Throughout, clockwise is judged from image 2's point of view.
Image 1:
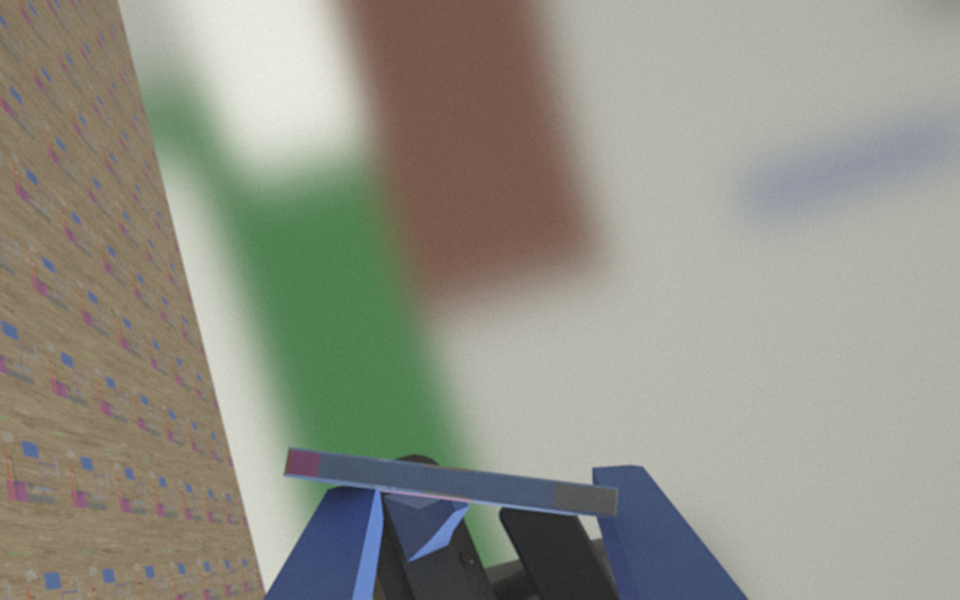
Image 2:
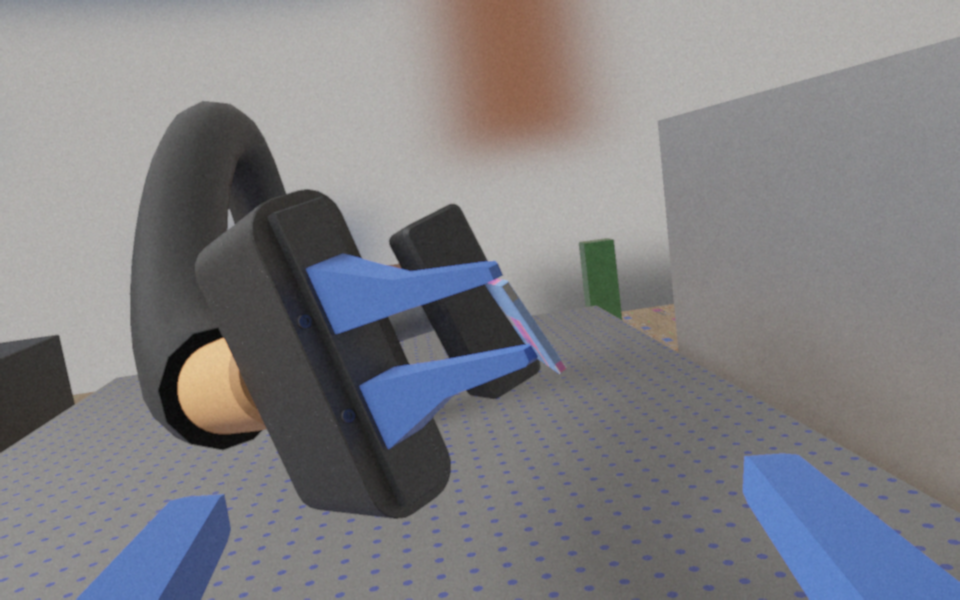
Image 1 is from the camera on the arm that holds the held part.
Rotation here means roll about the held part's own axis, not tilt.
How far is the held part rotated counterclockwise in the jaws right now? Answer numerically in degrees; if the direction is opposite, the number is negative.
11

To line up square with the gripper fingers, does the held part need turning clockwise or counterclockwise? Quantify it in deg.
clockwise, 11°
